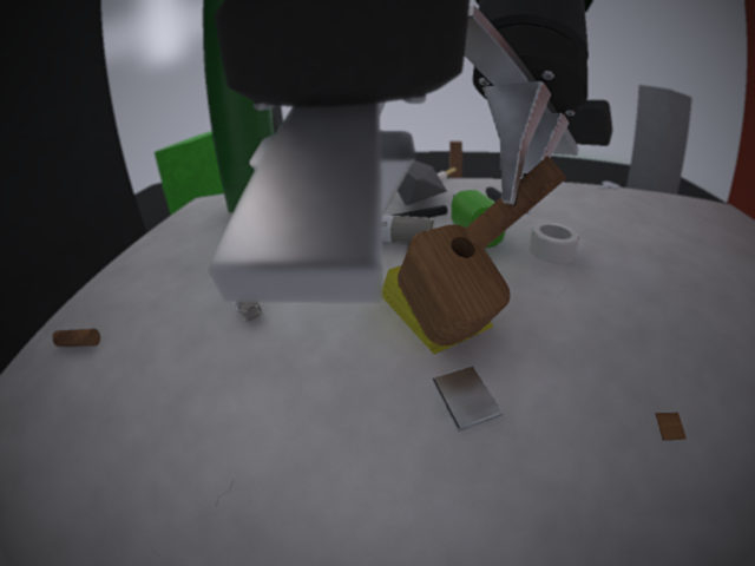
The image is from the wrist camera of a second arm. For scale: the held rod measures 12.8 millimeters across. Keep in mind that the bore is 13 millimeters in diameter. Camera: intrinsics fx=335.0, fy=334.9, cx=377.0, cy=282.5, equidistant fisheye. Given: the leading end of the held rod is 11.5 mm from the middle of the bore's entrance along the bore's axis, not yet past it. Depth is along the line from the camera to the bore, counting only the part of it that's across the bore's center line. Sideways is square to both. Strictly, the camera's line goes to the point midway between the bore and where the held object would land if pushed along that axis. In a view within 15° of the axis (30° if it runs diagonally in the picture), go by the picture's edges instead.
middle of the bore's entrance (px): (463, 247)

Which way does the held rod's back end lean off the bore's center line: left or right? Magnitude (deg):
17.1° right

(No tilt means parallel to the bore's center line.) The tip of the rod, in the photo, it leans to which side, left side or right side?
left
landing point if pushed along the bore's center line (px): (466, 251)
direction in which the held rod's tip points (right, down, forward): [-0.60, 0.55, 0.58]

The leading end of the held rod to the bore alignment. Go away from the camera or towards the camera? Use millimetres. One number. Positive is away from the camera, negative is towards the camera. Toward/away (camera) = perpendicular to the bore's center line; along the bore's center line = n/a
1
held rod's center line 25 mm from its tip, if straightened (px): (497, 201)
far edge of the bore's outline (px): (468, 239)

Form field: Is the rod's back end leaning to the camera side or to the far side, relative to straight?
The back end leans 25.7° to the far side.

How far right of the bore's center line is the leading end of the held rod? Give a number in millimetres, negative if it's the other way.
3

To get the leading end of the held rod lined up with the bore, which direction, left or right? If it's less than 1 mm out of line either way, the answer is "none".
left
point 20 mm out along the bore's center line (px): (478, 221)
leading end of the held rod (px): (475, 237)
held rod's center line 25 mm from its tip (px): (514, 203)
